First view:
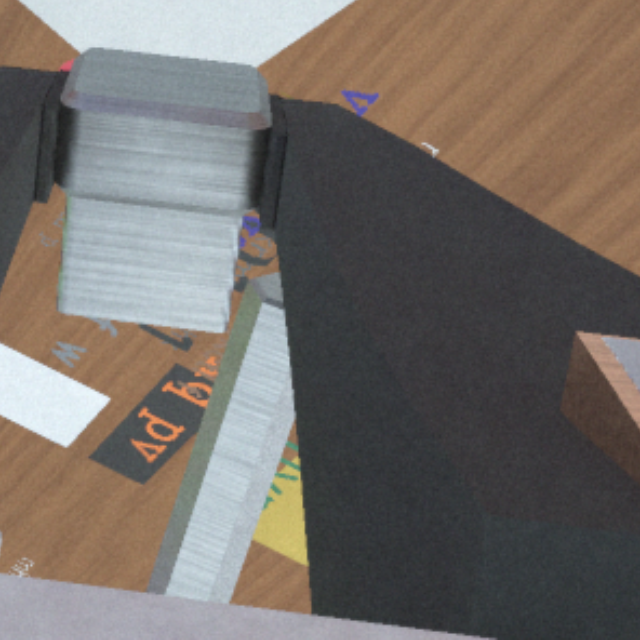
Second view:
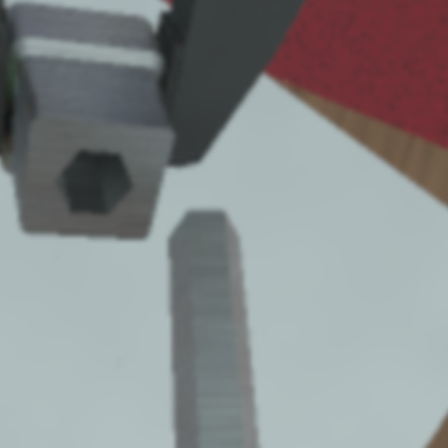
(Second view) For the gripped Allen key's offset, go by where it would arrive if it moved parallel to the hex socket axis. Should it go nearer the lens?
Yes
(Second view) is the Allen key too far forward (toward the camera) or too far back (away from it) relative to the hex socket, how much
too far back, 12.3 mm
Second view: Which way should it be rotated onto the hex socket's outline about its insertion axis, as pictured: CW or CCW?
CW
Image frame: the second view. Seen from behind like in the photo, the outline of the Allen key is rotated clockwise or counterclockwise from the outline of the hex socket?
counterclockwise
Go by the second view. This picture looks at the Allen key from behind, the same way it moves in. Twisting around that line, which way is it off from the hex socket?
Counterclockwise.
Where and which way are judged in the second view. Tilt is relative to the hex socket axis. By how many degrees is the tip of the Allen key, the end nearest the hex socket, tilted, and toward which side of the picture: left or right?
8.6° to the right
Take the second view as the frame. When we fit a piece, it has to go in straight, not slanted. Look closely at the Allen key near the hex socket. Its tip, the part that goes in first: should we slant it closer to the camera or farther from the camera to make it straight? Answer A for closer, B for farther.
A
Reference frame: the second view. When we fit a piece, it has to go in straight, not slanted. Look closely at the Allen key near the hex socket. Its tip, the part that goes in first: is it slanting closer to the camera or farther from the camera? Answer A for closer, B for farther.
B
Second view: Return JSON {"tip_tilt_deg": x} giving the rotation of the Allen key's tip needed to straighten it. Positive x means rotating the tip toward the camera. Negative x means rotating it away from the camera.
{"tip_tilt_deg": 3.1}
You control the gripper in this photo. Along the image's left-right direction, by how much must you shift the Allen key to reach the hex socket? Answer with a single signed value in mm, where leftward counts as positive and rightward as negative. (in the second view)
+12.3 mm
